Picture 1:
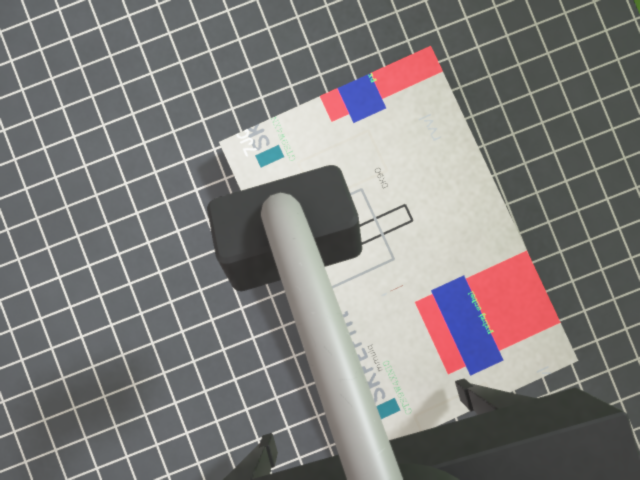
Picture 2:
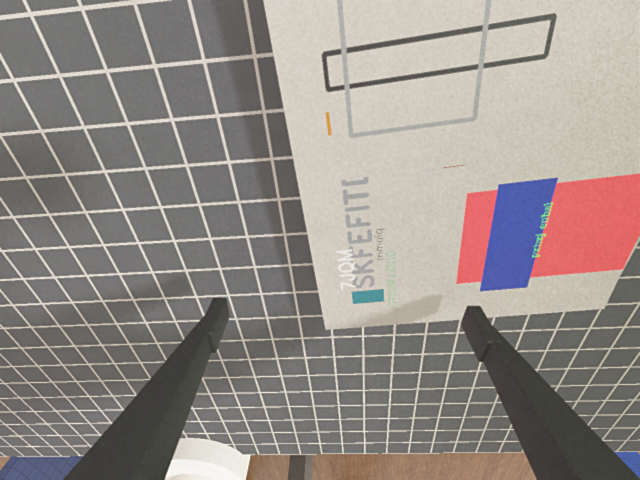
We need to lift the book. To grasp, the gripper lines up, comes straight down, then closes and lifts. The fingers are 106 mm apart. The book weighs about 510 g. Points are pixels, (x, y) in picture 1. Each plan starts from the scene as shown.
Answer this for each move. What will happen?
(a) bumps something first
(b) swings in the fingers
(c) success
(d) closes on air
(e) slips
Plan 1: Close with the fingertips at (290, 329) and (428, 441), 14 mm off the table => e
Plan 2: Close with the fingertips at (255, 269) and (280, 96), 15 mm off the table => e
